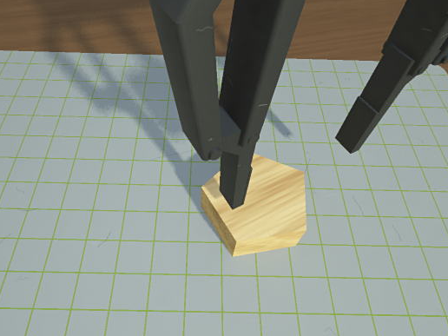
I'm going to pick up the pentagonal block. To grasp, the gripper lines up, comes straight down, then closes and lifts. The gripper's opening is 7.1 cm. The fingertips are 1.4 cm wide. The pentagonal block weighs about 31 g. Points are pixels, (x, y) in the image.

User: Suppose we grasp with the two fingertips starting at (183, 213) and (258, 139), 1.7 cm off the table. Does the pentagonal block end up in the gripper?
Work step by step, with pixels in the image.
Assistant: Way in: clear.
The fingers overlap it by 0.5 cm from their tips.
Width at the pads: 4.1 cm
Once gripped, the pads press on it about 20° from head-on.
Weight: about 31 g
Center of mass: (255, 203), 2.3 cm horizontally from the middle of where it's gripped
The pads can hold that.
Answer: Yes.
